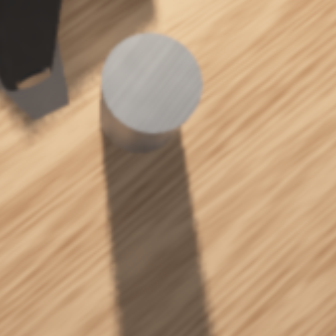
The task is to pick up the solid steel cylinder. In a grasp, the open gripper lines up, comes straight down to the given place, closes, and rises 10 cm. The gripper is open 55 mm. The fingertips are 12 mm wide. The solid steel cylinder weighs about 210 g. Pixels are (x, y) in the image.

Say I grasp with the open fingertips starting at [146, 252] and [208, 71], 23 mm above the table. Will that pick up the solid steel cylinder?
No
